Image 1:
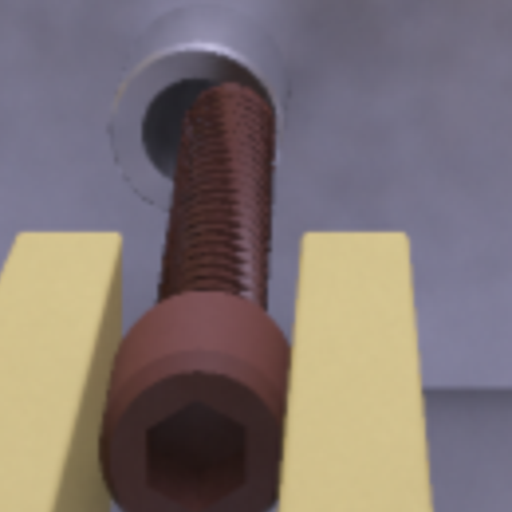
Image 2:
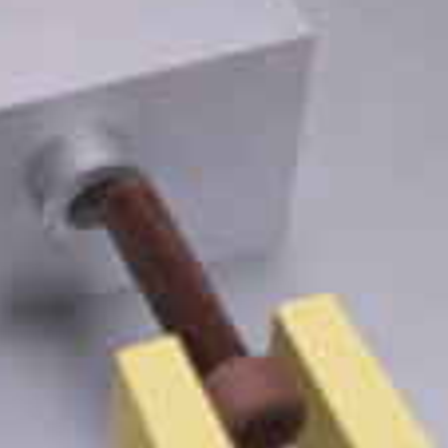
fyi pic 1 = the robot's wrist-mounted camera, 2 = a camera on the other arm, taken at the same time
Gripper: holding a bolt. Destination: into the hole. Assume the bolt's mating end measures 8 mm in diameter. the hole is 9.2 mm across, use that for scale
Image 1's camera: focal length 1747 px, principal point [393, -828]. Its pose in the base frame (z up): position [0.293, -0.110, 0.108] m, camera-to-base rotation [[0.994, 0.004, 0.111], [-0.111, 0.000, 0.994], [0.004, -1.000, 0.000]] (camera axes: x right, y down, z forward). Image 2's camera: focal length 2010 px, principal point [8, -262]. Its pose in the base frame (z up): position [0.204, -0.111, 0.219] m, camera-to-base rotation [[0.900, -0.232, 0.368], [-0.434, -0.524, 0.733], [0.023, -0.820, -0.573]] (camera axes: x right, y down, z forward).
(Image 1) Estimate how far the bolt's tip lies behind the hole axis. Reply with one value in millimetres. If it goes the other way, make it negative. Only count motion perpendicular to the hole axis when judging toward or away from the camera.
-2
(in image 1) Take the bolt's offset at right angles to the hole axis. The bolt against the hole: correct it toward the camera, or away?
away
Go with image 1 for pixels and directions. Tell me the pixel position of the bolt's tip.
[229, 129]
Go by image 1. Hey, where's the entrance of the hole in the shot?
[195, 132]
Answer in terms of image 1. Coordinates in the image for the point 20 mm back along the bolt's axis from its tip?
[213, 285]
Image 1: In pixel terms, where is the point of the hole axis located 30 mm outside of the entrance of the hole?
[145, 378]
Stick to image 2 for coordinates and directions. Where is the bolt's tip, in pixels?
[126, 202]
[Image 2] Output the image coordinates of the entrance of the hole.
[99, 204]
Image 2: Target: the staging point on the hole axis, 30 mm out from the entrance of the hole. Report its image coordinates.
[195, 395]
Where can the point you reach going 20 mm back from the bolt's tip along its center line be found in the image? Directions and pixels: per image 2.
[196, 324]
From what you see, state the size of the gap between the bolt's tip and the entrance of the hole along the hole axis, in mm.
2 mm
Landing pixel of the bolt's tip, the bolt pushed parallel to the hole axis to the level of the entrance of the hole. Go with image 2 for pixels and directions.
[121, 193]
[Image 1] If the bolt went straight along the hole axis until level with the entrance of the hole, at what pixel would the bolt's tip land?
[231, 119]
